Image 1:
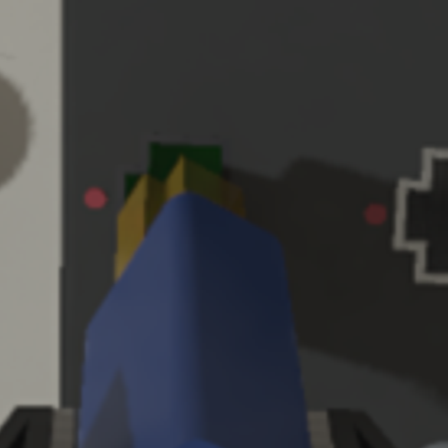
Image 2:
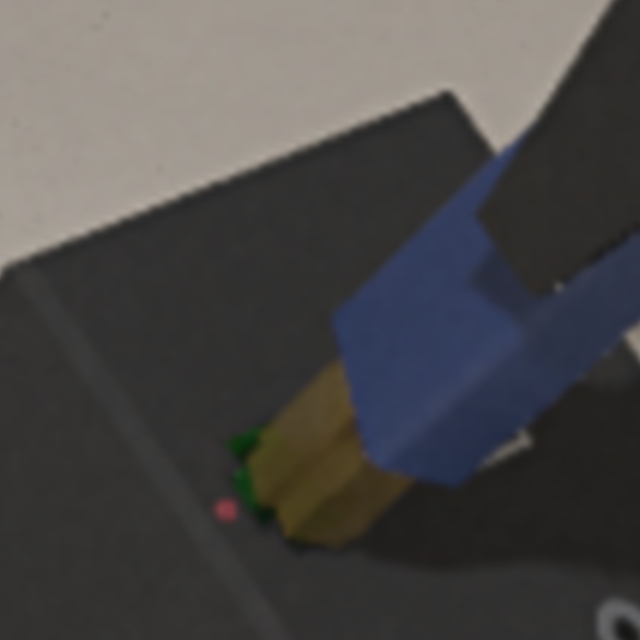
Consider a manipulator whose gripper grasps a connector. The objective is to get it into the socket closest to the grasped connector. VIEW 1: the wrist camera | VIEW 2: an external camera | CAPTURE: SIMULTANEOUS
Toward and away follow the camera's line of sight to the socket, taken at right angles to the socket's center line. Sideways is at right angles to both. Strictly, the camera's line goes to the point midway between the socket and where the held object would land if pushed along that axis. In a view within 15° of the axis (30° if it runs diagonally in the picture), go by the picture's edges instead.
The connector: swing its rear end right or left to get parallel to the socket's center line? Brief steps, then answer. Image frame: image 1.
Leading end at [181, 220]
30 mm back along its center line: [186, 376]
If it were straight, that would be at [149, 377]
The difference has a component of 35.5 px right
At about 12.41 px/mm, that's 35.5 / 12.41 = 2.9 mm
Its rear end leans asin(2.9 / 30) = 6° that way, so its leading end points left
Answer: Left
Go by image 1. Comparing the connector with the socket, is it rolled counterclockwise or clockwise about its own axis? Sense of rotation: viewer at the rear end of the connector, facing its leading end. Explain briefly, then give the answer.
Across its leading end, its midline runs from [141, 199] to [220, 241]
Matched to the socket, that would run from [135, 219] to [227, 221]
So it's rolled about 29° clockwise
Answer: Clockwise
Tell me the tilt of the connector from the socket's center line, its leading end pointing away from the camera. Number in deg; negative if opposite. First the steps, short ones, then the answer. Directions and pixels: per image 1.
Leading end at [181, 220]
30 mm back along its center line: [186, 376]
If it were straight, that would be at [149, 377]
The difference has a component of 7.7 px closer to the camera
At about 11.02 px/mm, that's 7.7 / 11.02 = 0.7 mm
Its rear end leans asin(0.7 / 30) = 1° that way, so its leading end points farther from the camera
Answer: 1
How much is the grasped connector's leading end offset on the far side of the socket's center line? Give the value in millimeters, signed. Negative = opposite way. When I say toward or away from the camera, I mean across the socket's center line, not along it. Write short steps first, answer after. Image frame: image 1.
Image 1: leading end at [181, 220], socket at [183, 202]
Image 2: leading end at [298, 492], socket at [284, 483]
Let g be the gap along the axis, d the offset away from image 1's camera, and s the offset to the right in image 1
s ≈ 0.1 mm
In image 1 it looks 1.8 mm out along the axis: 0.42 g + 0.91 d = 1.8
In image 2 it looks 0.3 mm out along the axis: 0.73 g - 0.26 d + 0.63 s = 0.3
Solving: g = 0.9 mm, d = 1.6 mm
Answer: 1.6
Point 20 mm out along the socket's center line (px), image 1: [164, 298]
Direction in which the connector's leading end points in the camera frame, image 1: [-0.02, -0.32, 0.95]
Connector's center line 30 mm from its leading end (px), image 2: [497, 305]
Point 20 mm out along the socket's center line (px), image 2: [402, 368]
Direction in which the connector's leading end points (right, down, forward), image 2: [-0.52, 0.45, 0.72]
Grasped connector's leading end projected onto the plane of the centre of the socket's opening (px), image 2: [293, 497]
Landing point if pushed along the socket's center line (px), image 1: [182, 216]
